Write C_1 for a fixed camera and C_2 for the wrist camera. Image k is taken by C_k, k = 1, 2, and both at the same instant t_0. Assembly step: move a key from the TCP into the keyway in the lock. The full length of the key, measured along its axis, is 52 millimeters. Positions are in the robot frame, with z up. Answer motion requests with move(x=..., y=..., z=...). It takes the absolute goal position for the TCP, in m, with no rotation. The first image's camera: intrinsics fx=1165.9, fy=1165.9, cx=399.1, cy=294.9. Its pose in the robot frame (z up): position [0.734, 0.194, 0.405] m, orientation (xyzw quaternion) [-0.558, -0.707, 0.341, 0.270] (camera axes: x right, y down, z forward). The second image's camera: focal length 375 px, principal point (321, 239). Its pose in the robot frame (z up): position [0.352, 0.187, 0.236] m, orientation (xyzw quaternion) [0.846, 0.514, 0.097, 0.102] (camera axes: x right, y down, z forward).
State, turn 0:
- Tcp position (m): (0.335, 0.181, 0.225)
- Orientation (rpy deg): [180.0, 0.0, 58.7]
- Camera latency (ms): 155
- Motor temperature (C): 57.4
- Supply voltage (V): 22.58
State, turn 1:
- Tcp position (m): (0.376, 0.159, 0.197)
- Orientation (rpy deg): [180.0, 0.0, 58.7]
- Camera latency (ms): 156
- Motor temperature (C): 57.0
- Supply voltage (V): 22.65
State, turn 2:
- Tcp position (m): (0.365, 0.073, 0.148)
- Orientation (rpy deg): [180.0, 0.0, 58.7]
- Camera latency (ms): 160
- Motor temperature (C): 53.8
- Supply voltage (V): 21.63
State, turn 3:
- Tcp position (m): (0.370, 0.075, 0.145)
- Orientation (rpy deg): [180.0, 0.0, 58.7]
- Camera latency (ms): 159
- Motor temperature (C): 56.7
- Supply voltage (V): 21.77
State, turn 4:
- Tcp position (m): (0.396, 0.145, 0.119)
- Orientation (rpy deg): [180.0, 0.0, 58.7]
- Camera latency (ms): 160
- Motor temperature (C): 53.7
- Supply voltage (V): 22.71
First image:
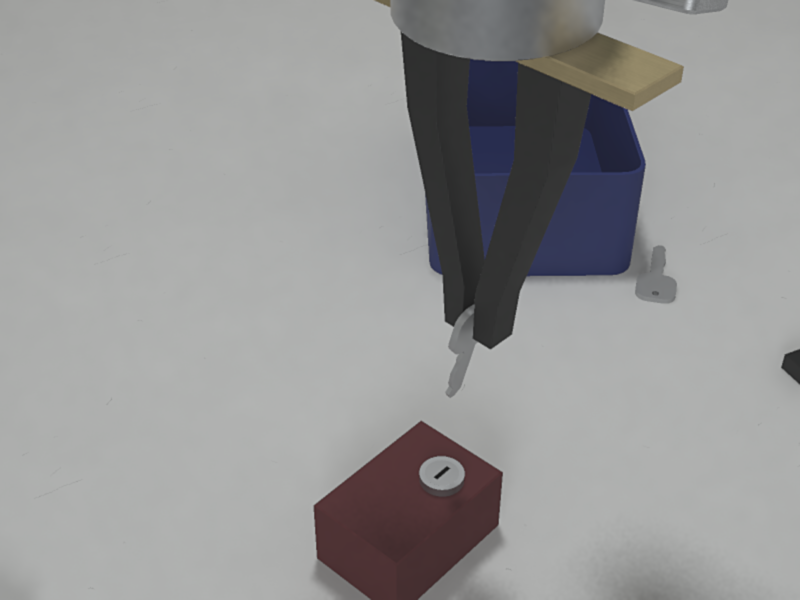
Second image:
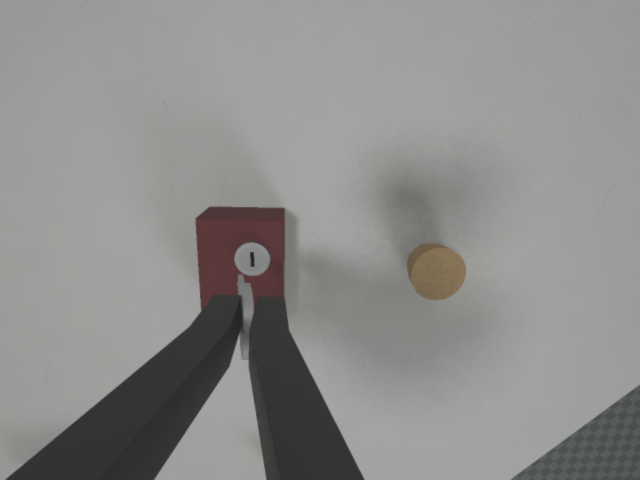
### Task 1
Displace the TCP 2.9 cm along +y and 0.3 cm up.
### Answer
move(x=0.396, y=0.174, z=0.122)
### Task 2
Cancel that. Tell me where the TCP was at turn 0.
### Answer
(0.335, 0.181, 0.225)
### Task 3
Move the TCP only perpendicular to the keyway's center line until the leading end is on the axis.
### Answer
move(x=0.400, y=0.143, z=0.119)
